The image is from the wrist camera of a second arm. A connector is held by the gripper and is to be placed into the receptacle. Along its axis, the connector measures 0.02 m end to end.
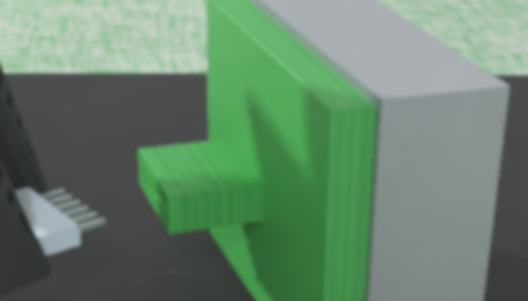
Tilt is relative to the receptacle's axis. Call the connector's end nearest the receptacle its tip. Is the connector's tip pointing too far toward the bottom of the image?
No

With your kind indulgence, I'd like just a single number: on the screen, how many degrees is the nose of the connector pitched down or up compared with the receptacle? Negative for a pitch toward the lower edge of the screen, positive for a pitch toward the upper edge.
+8.7°

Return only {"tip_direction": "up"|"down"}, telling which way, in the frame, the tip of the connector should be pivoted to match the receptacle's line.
{"tip_direction": "down"}

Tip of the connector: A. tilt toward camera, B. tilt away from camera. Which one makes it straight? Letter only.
A

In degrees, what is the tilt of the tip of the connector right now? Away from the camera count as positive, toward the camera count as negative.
+15.0°

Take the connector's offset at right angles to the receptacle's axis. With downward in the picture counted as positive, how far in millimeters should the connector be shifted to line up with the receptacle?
-1.6 mm

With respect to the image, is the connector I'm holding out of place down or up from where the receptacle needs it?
down

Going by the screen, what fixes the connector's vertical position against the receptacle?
Bring it higher
